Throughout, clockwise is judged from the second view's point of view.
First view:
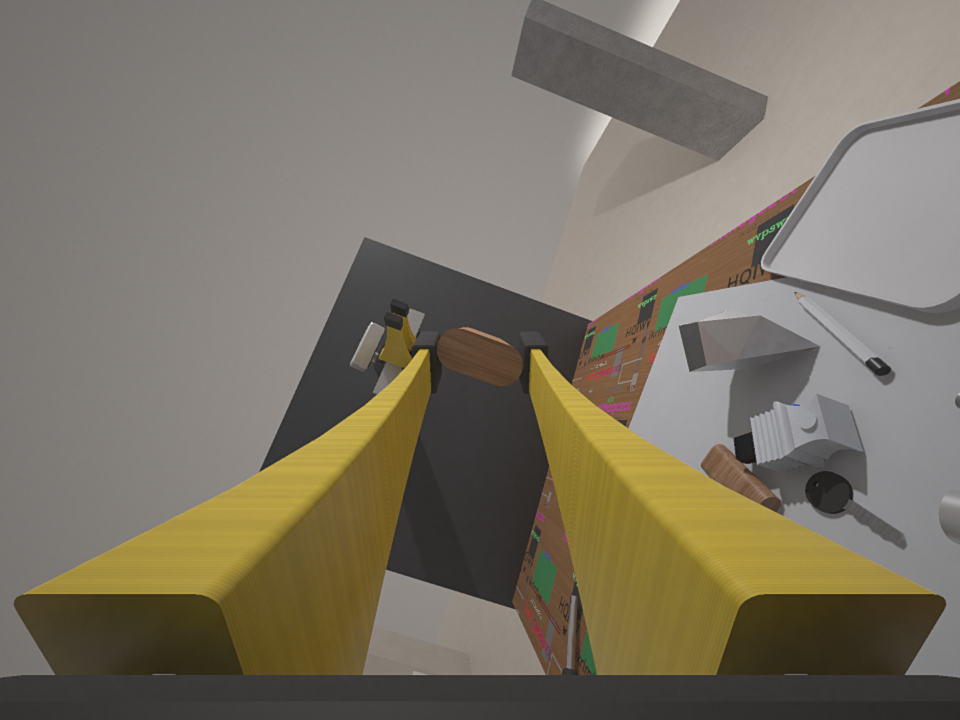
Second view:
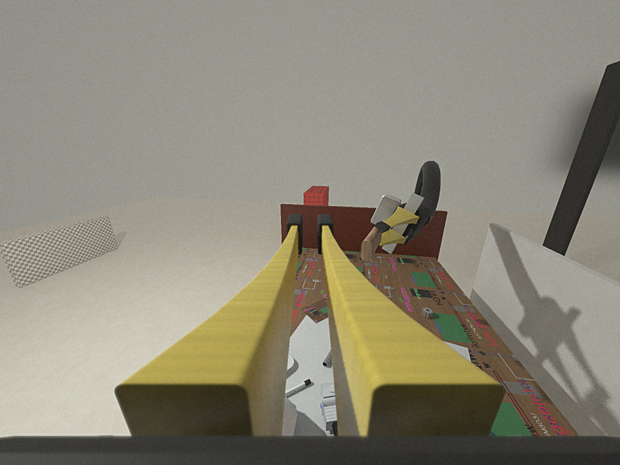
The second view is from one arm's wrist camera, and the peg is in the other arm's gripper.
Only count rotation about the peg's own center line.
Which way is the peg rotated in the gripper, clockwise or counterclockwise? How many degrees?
20 deg counterclockwise
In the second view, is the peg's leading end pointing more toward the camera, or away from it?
Toward
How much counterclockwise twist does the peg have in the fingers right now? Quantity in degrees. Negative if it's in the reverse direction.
+20
